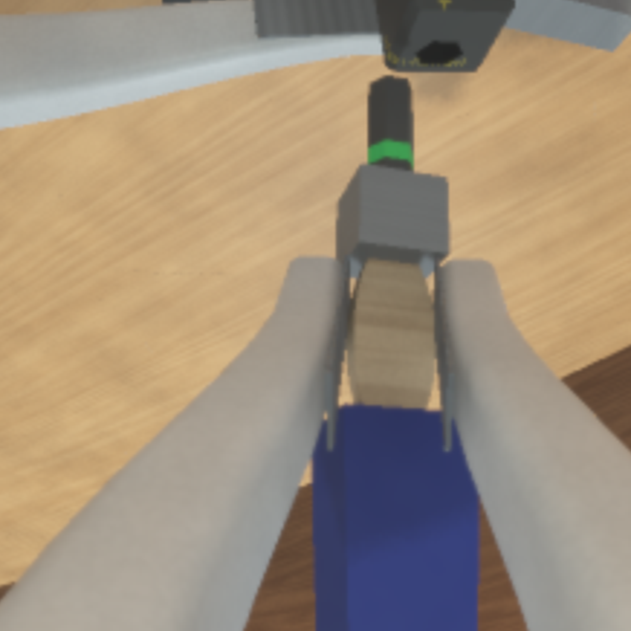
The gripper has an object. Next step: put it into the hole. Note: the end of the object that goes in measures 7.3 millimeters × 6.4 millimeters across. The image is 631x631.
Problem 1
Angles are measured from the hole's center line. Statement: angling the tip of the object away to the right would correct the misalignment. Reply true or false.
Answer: false

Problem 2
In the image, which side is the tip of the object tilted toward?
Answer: Right

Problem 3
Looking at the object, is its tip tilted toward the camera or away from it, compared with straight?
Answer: away

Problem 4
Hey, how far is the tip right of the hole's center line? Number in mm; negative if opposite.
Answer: -8.5

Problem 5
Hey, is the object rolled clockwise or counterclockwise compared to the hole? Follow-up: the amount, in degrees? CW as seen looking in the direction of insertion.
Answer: Unclear from this view: probably between 26° clockwise and 3° counterclockwise. I'd look again from closer, or from another side.

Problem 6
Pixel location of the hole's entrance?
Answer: (439, 53)

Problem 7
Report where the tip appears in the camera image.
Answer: (390, 87)

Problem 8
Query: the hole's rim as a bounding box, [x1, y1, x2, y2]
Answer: [415, 41, 462, 65]

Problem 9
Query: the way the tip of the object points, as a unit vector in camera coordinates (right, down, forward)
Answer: [-0.01, -0.86, 0.52]

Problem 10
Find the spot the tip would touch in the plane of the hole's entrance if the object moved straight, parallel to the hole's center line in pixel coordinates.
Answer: (386, 60)
